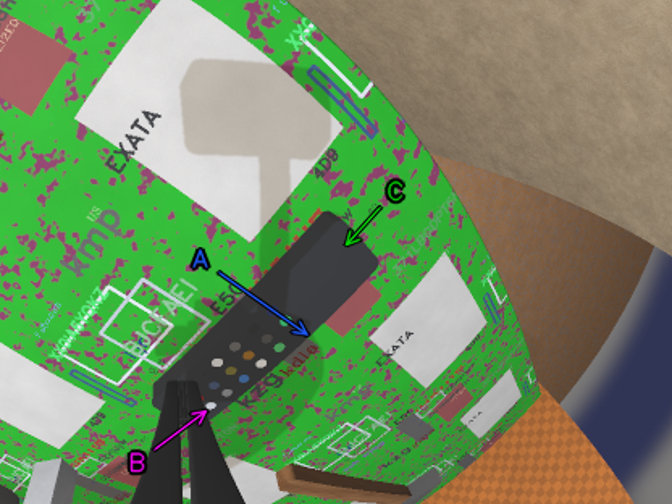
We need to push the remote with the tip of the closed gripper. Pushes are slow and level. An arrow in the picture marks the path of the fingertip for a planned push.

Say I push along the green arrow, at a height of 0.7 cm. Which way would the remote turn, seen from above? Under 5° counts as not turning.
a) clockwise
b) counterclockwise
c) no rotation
c
